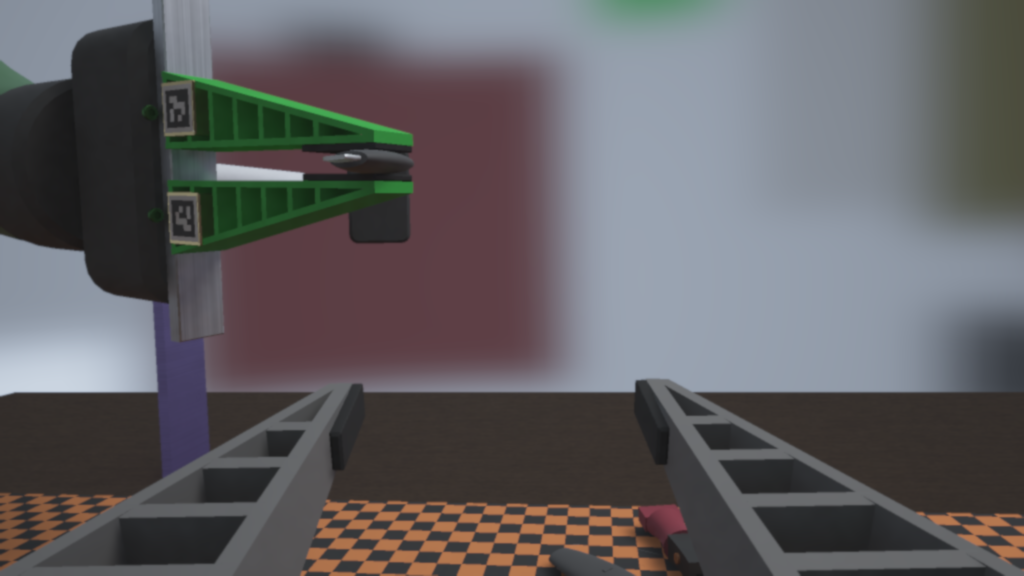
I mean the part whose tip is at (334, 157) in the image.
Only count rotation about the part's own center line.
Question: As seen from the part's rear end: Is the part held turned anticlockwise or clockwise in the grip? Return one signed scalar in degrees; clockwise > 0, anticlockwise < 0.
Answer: 6.1
